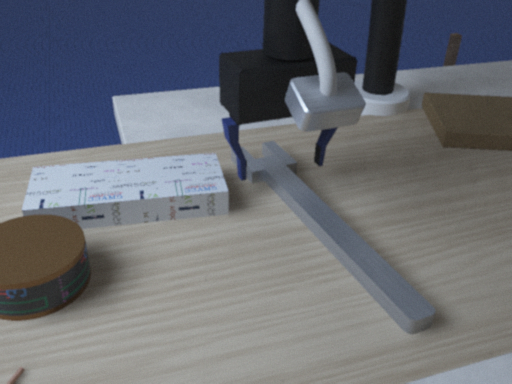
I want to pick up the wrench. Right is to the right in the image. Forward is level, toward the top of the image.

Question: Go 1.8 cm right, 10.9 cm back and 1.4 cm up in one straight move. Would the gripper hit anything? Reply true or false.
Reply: false
